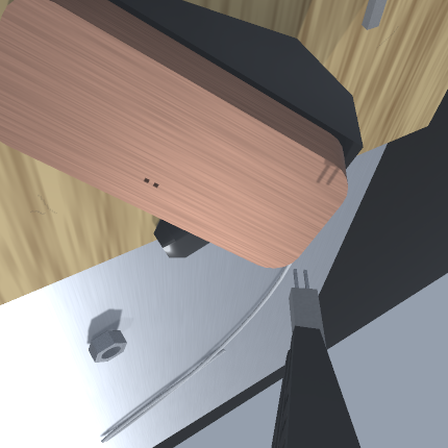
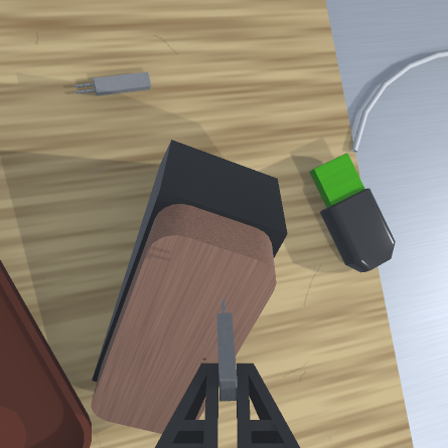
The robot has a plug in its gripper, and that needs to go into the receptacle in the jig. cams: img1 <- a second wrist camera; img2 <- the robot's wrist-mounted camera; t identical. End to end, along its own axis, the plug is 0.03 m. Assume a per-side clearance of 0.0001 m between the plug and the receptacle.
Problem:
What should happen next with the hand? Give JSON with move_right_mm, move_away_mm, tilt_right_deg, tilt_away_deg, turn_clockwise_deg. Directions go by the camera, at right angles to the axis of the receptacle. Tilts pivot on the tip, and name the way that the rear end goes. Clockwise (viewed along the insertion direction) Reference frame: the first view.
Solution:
{"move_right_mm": -40.3, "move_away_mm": -4.5, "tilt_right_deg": -6, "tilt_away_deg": -2, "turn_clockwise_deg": 22}
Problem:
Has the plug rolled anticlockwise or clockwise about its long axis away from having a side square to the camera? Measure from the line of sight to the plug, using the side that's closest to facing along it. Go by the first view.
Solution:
Clockwise
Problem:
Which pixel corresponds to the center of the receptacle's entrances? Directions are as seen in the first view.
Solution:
(151, 182)
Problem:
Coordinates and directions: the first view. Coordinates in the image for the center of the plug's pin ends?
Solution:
(300, 270)
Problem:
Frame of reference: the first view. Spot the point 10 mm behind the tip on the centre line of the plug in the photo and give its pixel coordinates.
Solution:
(303, 300)
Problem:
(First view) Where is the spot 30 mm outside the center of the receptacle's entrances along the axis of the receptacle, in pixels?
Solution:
(117, 256)
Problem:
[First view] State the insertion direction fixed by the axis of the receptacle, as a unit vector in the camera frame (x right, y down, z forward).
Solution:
[0.00, -0.58, 0.81]
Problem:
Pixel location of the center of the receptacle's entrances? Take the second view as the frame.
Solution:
(202, 362)
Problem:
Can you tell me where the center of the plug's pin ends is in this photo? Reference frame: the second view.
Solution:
(223, 304)
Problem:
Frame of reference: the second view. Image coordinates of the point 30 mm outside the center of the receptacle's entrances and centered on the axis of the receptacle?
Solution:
(198, 442)
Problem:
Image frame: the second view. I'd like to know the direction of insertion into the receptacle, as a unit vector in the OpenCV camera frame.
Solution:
[0.00, -0.58, 0.81]
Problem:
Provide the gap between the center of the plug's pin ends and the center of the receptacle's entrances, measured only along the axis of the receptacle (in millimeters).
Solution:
17.2
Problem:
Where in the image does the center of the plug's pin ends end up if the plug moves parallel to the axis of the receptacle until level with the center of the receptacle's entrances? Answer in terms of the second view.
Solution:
(223, 264)
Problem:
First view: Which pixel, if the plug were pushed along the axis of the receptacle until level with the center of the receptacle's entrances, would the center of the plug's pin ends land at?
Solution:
(300, 228)
